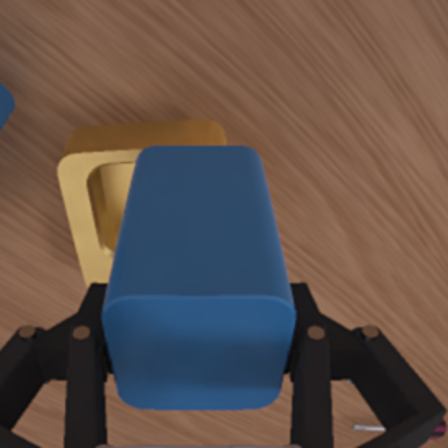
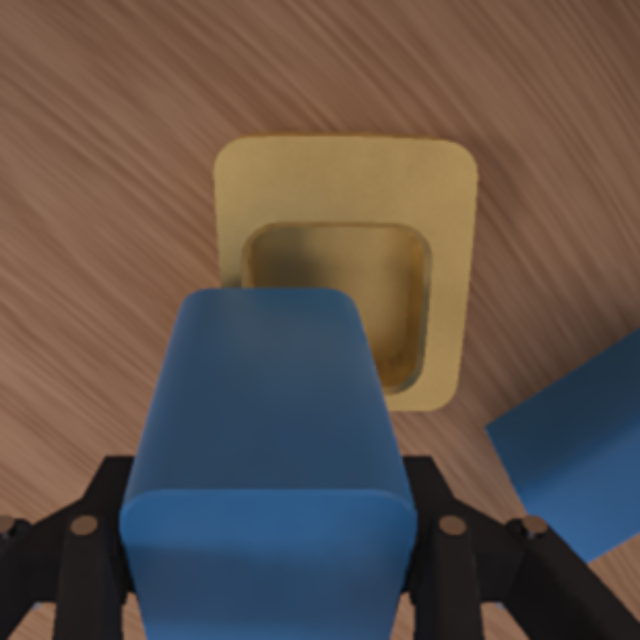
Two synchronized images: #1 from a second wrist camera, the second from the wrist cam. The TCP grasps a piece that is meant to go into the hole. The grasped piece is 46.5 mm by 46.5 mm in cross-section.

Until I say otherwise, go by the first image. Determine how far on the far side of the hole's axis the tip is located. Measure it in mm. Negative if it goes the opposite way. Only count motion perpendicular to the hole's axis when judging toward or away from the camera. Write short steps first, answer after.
The first image: tip at (198, 199), hole at (153, 213)
The second image: tip at (268, 366), hole at (336, 313)
Let g be the gap along the axis, d the offset away from the first image's camera, and s the offset to the right in the first image
s ≈ 17.9 mm
In the first image it looks -6.6 mm out along the axis: 0.62 g + 0.79 d - 0.06 s = -6.6
In the second image it looks 10.4 mm out along the axis: 0.35 g - 0.9 d - 0.27 s = 10.4
Solving: g = 8.5 mm, d = -13.6 mm
Answer: -13.6

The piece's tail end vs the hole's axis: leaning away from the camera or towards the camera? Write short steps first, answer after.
If it were straight, the piece would be seen about 36° from end-on
It's seen about 32° from end-on
Its tail end leans 36 - 32 = 4° towards the camera, so its tip points away from the camera
Answer: Towards

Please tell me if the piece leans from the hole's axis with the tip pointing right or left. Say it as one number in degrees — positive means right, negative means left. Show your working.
Tip at (198, 199)
50 mm back along its center line: (198, 288)
If it were straight, that would be at (203, 297)
The difference has a component of 5.2 px left
At about 3.3 px/mm, that's 5.2 / 3.3 = 1.6 mm
Its tail end leans asin(1.6 / 50) = 2° that way, so its tip points right
Answer: 2
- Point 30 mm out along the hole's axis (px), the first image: (150, 264)
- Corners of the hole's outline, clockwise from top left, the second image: (246, 229), (427, 231), (415, 390), (253, 390)
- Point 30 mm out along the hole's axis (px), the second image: (346, 357)
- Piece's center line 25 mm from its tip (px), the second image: (268, 418)
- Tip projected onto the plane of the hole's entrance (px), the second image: (269, 354)
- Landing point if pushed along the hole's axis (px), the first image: (198, 187)

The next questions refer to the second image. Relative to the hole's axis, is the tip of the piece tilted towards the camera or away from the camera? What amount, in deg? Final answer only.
4° towards

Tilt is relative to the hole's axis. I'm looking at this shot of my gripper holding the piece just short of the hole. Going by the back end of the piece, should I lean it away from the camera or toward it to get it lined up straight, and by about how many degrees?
Toward the camera, 4°
